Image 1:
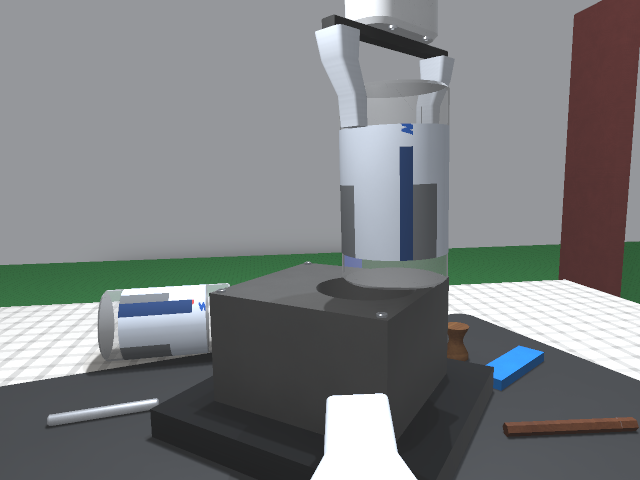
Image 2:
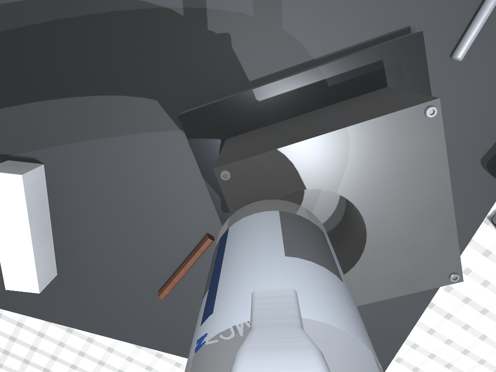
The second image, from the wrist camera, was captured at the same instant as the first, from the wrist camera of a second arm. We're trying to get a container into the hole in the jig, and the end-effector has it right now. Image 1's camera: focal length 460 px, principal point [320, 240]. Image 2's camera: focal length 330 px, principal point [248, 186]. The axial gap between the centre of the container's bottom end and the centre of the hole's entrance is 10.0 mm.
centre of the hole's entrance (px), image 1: [365, 287]
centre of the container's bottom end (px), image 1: [394, 277]
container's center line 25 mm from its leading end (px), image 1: [394, 238]
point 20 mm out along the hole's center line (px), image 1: [365, 257]
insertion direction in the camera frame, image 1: [0.01, 0.99, 0.14]
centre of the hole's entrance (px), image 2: [310, 240]
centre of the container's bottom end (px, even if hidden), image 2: [272, 250]
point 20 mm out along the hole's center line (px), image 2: [315, 258]
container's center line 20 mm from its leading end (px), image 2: [273, 270]
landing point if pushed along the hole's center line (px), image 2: [271, 241]
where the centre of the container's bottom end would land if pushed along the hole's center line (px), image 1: [394, 293]
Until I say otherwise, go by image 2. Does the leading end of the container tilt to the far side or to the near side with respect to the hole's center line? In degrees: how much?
1.1° to the far side
